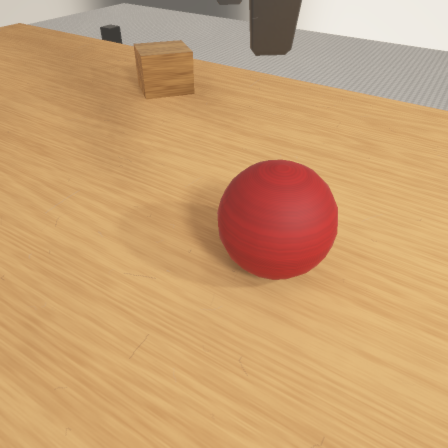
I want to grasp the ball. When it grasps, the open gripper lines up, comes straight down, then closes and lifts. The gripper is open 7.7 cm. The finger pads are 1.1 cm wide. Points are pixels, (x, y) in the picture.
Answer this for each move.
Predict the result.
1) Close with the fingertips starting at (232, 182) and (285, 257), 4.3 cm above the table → It's held firmly, and lifts cleanly.
